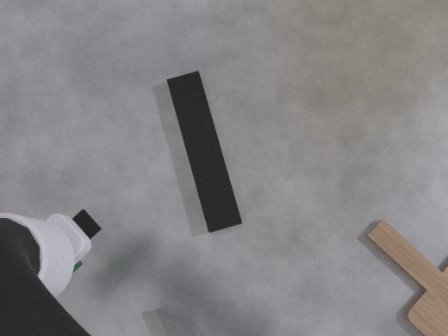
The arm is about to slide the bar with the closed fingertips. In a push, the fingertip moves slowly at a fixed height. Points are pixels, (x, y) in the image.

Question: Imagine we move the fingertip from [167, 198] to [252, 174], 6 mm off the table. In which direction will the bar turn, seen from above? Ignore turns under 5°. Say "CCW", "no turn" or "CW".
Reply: CCW
